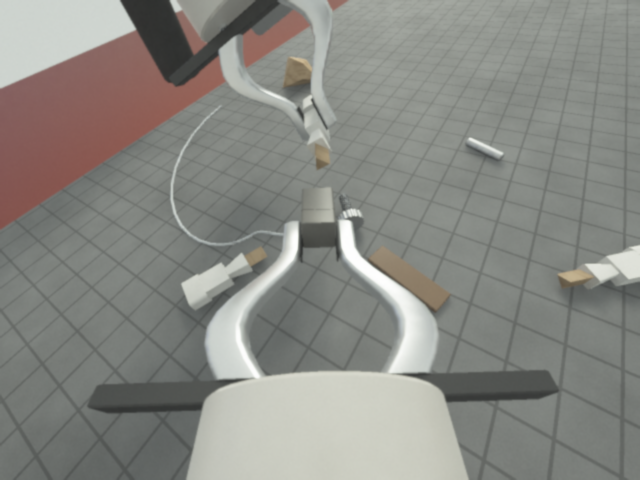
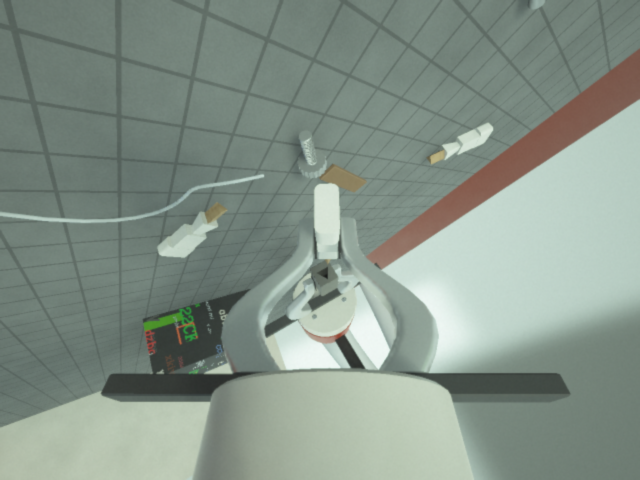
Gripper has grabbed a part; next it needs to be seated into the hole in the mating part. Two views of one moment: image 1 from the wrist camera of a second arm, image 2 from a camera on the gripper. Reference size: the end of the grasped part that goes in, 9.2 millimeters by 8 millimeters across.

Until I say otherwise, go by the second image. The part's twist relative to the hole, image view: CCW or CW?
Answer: CW

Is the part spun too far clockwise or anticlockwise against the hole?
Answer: clockwise

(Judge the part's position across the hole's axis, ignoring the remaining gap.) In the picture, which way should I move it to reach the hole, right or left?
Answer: left

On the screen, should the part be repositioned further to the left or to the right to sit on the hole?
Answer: It should be repositioned further to the left.

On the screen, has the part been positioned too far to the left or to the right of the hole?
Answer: It has been positioned too far to the right.

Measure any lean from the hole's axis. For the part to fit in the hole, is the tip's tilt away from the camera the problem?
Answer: Yes
